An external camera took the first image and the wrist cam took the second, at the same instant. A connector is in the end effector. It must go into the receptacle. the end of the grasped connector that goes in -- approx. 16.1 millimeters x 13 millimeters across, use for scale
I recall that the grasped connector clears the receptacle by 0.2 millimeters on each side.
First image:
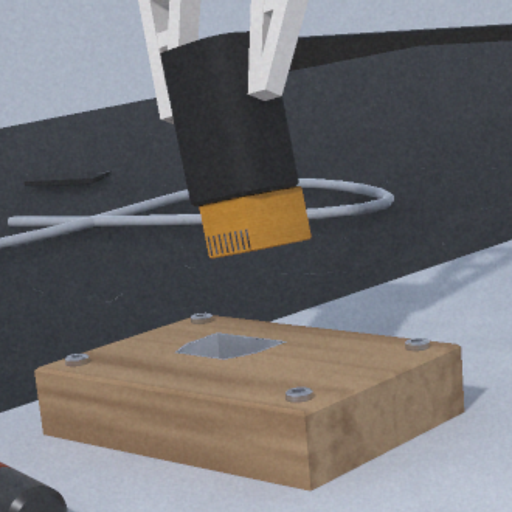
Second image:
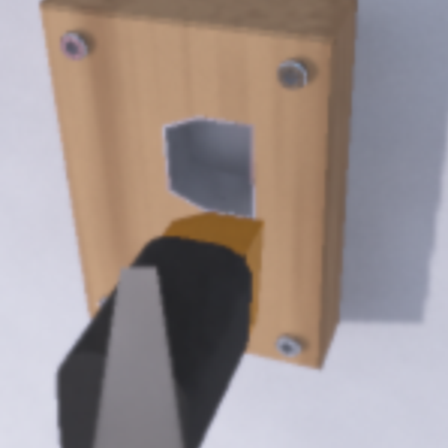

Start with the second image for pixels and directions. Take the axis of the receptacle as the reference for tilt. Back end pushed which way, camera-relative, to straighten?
Away from the camera.
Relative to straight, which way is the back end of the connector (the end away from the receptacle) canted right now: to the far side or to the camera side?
Camera side
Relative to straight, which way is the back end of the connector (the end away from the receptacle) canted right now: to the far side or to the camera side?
Camera side
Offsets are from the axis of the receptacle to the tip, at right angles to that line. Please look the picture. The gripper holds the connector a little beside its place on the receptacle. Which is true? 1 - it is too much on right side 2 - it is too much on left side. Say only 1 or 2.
1
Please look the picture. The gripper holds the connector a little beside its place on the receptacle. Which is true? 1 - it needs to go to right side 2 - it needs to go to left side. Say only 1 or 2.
2
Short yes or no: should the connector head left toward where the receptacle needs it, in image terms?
Yes
